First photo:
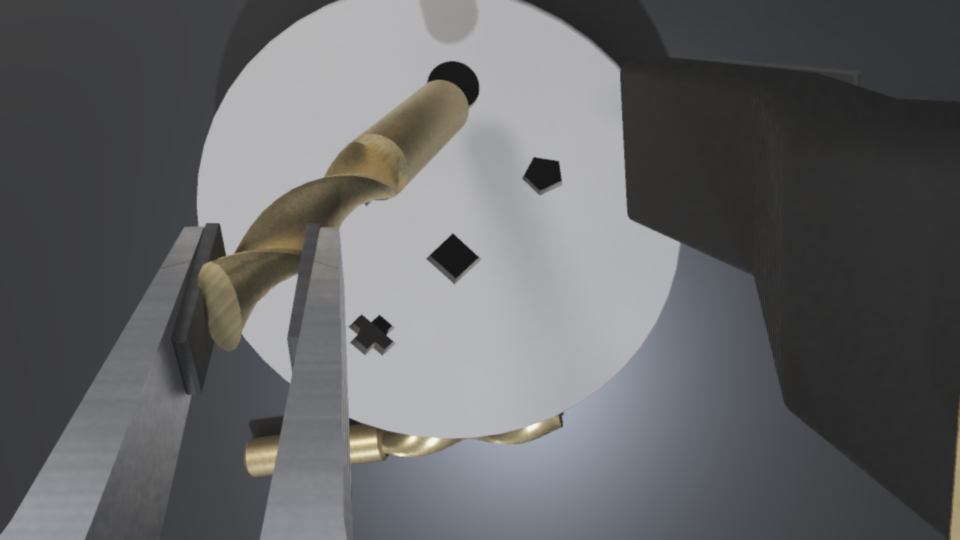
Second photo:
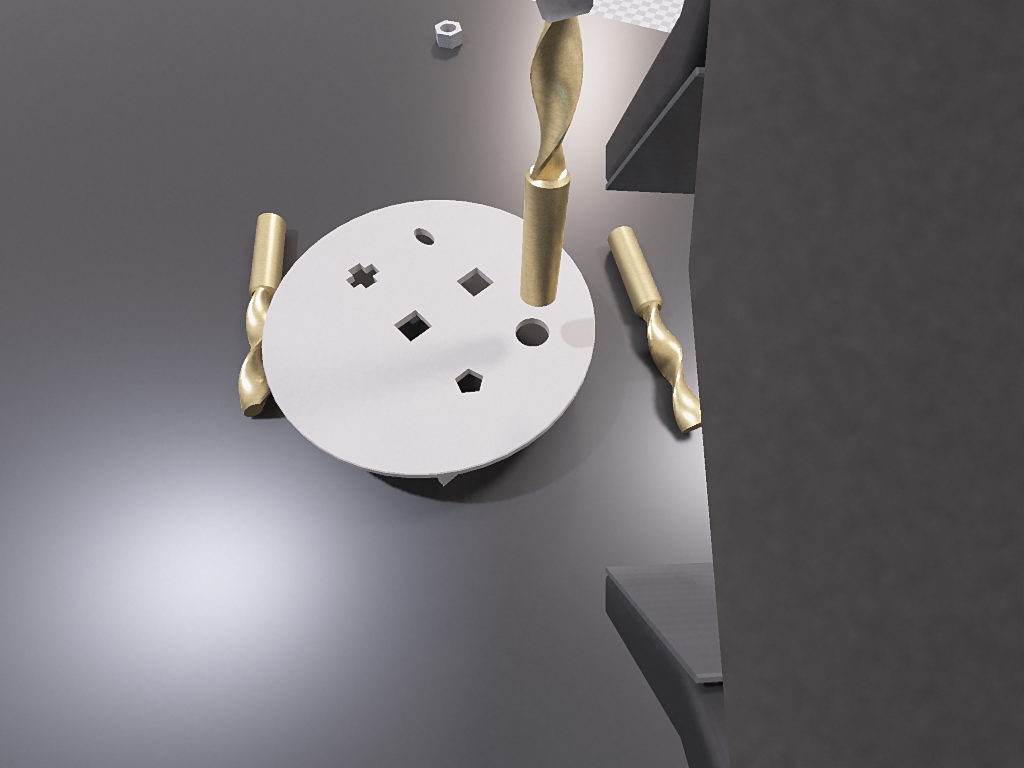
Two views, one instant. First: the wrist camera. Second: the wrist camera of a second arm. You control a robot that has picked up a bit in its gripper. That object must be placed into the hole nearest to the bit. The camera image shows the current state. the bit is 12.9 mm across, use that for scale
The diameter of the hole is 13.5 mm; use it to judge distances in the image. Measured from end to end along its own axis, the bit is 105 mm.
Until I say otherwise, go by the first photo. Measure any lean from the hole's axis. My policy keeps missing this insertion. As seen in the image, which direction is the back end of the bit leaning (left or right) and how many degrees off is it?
Left, 9 degrees

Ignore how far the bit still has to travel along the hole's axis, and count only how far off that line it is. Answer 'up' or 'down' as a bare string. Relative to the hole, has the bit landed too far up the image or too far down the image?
up

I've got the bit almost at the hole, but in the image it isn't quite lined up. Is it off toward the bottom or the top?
top

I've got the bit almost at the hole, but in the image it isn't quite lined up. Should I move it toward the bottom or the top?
bottom
